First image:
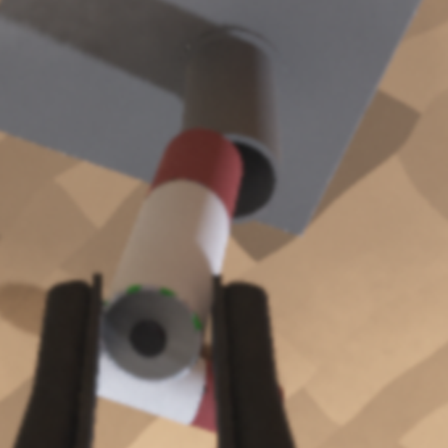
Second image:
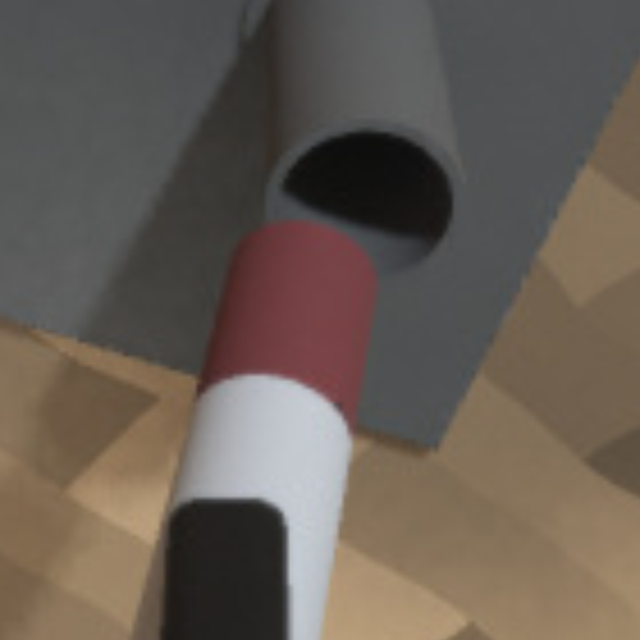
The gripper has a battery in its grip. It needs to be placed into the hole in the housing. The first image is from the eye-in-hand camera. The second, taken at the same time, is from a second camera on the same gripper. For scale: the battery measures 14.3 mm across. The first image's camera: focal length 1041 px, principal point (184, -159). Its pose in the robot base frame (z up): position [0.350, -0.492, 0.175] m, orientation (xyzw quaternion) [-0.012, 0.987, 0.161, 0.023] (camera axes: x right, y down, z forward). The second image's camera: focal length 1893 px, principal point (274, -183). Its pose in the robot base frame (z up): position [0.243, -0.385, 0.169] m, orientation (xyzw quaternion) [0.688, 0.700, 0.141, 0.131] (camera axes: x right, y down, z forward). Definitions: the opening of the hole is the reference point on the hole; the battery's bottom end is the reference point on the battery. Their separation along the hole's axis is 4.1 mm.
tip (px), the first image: (201, 165)
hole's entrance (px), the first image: (229, 180)
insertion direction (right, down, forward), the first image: [0.05, -0.32, 0.95]
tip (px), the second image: (303, 275)
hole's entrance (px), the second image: (365, 206)
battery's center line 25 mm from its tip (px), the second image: (260, 477)
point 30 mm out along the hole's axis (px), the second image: (385, 413)
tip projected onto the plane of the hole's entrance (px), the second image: (302, 250)
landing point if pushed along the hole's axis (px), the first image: (202, 151)
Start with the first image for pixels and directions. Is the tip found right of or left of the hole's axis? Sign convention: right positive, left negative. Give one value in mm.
-5.2
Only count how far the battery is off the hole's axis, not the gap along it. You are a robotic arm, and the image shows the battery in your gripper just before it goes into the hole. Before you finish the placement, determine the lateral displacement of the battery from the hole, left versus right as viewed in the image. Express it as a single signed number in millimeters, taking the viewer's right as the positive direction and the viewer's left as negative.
-5.2 mm
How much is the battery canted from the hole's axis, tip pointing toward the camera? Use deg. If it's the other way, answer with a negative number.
-10
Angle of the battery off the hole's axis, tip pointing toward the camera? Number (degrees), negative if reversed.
-10
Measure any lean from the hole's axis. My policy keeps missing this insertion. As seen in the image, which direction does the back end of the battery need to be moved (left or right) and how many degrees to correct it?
Right, 6 degrees
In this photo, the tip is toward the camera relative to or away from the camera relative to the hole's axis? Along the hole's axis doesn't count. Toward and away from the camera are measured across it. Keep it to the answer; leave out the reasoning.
toward
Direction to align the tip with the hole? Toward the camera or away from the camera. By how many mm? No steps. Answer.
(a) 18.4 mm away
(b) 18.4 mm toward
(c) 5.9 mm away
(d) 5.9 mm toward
c
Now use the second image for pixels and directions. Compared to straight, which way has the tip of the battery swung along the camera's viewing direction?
Toward the camera
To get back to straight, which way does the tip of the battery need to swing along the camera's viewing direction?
Away from the camera
